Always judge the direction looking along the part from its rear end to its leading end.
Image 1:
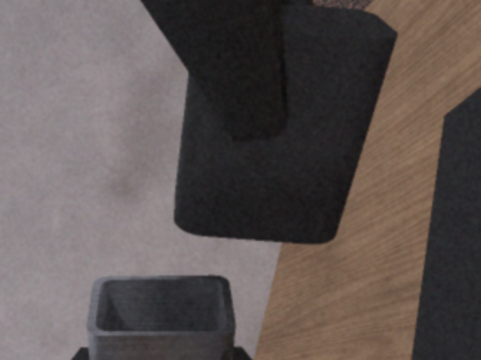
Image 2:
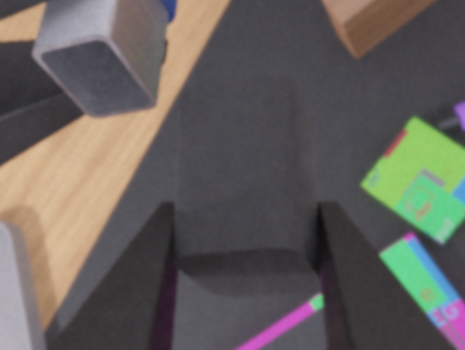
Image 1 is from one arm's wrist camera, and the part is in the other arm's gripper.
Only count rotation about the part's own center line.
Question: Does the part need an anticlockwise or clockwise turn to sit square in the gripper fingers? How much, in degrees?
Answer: 16.0 deg clockwise

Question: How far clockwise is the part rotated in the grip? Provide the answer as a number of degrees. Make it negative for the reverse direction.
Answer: -16.0
